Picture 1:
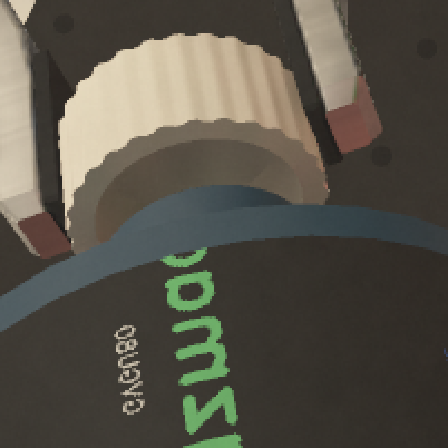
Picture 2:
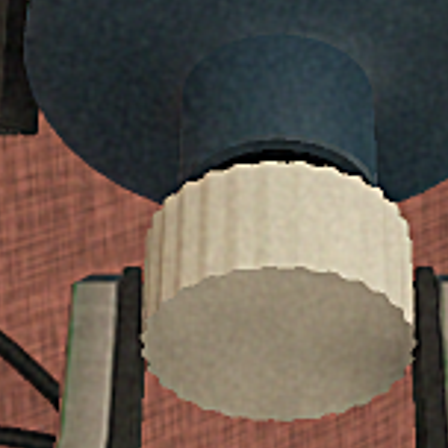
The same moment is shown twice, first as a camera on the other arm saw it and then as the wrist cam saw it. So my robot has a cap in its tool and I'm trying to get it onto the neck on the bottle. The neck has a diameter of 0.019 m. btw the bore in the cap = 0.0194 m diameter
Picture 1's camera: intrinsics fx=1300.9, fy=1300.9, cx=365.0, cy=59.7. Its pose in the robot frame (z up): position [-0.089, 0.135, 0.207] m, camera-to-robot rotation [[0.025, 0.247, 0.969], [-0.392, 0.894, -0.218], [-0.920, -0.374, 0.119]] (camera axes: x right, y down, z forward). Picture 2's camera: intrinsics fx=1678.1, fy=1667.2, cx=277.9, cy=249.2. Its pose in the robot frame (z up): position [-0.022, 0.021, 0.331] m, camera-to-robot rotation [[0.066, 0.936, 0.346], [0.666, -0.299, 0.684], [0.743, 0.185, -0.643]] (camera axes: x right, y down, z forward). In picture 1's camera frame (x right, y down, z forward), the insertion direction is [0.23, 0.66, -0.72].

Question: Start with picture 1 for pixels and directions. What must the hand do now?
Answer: It's lined up and straight, so push it straight on.
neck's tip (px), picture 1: (208, 254)
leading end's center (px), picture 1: (200, 213)
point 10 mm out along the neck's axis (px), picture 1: (194, 175)
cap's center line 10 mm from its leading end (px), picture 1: (186, 138)
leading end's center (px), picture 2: (278, 246)
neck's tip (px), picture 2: (277, 202)
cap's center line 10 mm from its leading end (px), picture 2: (278, 333)
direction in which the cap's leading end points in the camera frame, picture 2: [0.00, -0.79, 0.61]
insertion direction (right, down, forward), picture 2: [0.00, -0.79, 0.61]
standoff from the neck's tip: 5.2 mm
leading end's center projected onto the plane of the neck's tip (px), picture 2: (278, 203)
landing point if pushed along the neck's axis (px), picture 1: (208, 255)
